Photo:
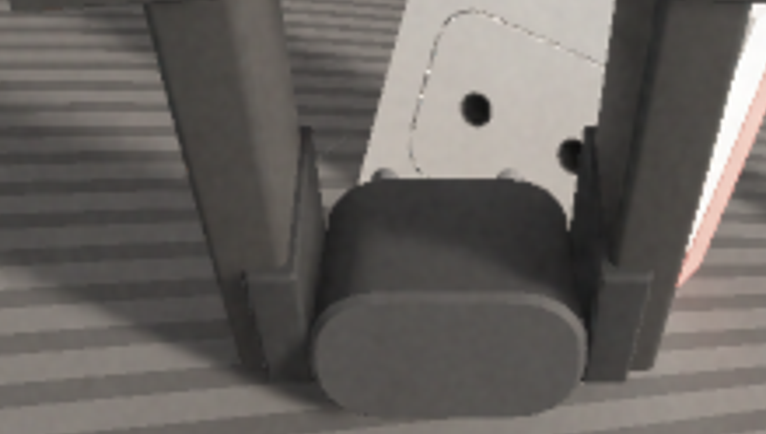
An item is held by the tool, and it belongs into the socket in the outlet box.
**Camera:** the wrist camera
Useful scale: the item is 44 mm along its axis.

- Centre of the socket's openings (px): (524, 132)
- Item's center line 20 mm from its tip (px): (447, 252)
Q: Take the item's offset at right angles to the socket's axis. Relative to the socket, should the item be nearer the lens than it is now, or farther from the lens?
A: Nearer
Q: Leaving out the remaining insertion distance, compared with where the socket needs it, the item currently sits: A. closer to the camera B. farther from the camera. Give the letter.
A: B
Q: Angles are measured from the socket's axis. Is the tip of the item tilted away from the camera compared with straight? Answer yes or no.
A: yes
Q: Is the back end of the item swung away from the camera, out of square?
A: No
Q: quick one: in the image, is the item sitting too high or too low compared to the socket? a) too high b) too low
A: b
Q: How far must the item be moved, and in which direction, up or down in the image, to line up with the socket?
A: 2 mm up
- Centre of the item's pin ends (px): (447, 178)
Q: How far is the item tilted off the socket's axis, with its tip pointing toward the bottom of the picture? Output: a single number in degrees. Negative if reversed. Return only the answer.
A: -27
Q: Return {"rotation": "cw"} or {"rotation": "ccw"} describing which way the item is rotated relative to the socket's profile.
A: {"rotation": "ccw"}
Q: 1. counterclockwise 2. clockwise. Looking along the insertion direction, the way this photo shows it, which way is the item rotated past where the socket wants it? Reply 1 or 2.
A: 1
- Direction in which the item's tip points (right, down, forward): [0.00, -0.68, 0.73]
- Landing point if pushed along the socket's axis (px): (508, 150)
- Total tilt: 33 deg
